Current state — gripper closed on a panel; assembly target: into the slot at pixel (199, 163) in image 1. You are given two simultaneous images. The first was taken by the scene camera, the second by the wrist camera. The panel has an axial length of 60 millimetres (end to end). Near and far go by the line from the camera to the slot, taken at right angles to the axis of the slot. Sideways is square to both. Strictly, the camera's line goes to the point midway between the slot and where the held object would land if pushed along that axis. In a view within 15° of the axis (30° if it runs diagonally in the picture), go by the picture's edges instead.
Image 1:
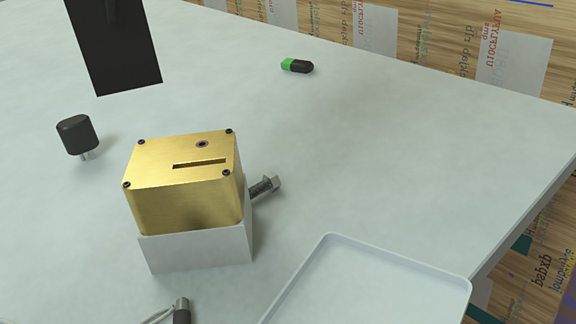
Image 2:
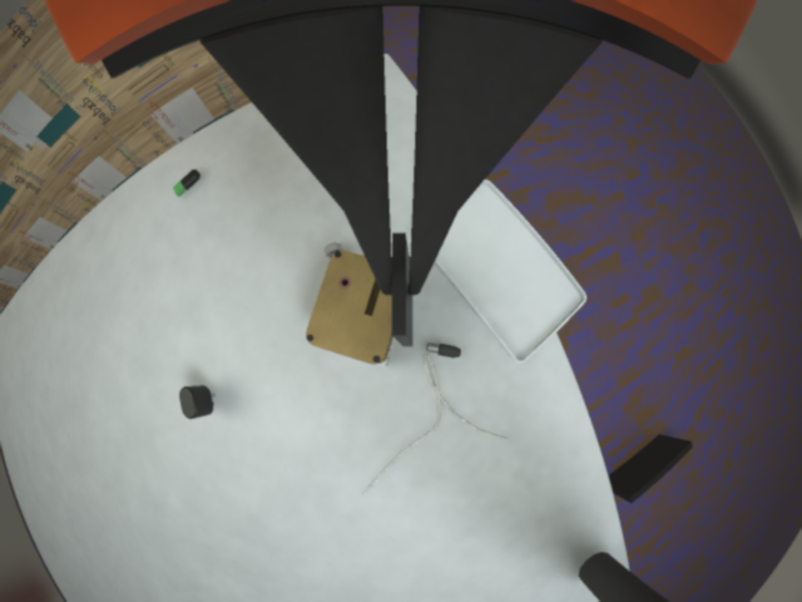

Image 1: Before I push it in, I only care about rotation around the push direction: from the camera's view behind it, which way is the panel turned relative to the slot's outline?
Counterclockwise
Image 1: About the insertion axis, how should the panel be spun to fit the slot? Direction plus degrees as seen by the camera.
CW 16°
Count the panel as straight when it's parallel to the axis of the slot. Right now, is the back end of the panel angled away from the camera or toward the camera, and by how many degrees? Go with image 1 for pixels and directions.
Away from the camera, 4 degrees
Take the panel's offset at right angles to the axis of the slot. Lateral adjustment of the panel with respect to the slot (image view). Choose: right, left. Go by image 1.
Right
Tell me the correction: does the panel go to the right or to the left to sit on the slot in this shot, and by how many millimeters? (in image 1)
To the right, 30.2 millimeters
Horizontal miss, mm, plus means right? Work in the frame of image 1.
-30.2 mm
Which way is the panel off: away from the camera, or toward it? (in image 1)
toward
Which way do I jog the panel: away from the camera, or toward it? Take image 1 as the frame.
away
